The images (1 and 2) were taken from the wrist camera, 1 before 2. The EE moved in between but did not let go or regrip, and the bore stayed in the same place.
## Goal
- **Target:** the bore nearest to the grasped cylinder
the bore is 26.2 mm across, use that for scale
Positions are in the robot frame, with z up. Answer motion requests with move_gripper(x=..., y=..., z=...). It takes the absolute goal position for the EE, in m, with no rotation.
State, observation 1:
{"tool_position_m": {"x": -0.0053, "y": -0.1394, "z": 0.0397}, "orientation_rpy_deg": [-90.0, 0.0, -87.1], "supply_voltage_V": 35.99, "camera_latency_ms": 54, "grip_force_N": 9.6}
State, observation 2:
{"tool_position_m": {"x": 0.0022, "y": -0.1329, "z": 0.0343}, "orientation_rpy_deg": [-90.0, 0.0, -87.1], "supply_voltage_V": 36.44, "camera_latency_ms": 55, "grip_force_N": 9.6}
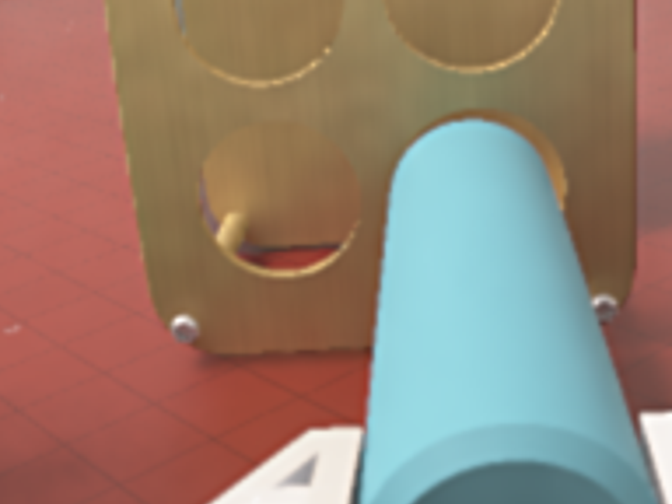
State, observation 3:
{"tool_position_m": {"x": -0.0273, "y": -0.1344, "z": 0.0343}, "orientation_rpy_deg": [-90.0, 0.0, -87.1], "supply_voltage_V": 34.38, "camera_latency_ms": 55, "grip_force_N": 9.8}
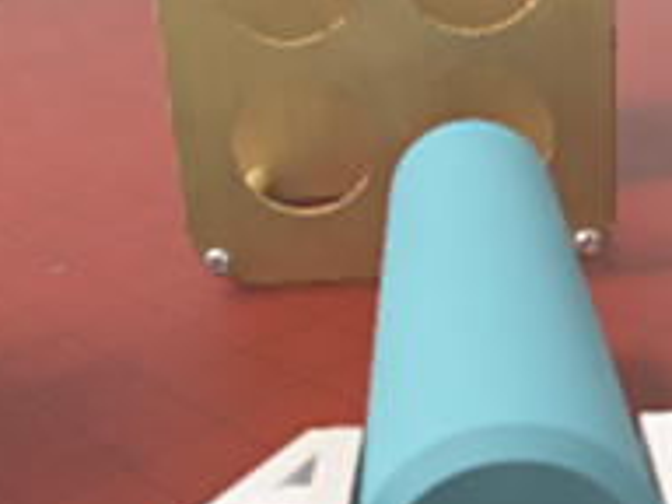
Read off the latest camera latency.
55 ms
